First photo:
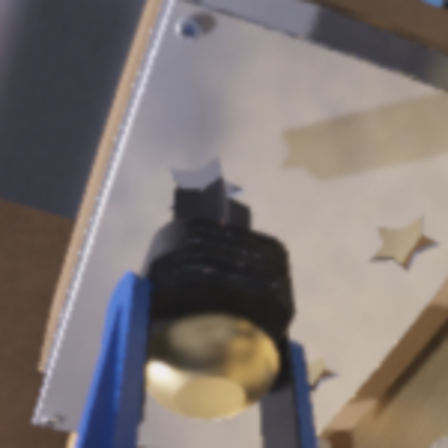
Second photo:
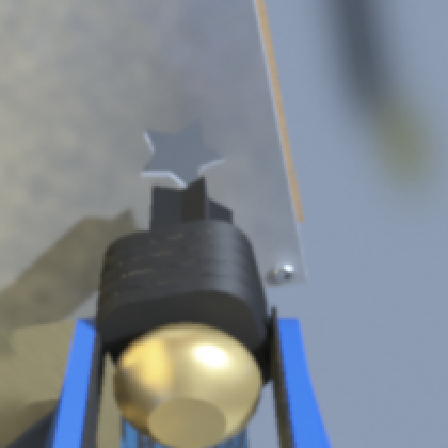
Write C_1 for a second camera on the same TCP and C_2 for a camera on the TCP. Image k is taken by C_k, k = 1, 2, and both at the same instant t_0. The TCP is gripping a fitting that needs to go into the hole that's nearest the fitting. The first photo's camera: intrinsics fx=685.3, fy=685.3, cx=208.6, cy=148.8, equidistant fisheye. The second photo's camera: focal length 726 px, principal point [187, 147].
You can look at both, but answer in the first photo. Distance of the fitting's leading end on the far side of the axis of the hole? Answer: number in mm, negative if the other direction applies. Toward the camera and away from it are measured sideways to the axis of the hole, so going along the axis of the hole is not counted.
-4.9
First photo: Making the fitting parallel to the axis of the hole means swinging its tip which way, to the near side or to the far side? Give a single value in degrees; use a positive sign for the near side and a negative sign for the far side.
0
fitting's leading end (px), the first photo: [209, 205]
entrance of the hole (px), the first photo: [203, 190]
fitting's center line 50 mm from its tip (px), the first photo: [209, 389]
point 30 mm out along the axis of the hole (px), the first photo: [202, 279]
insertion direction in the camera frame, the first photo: [0.00, -0.57, 0.82]
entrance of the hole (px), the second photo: [180, 156]
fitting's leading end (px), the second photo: [187, 206]
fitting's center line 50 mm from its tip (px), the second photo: [187, 412]
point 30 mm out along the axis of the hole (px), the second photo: [179, 249]
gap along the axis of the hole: 11.7 mm
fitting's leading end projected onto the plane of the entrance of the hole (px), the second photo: [187, 173]
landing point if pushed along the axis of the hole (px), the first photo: [209, 174]
